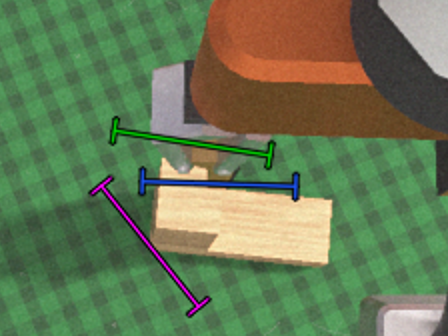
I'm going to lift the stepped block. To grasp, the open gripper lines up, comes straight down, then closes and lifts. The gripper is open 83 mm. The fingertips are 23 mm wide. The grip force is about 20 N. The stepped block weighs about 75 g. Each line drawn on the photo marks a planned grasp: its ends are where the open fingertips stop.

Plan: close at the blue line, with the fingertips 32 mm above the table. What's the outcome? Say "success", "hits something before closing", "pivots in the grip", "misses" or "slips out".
success
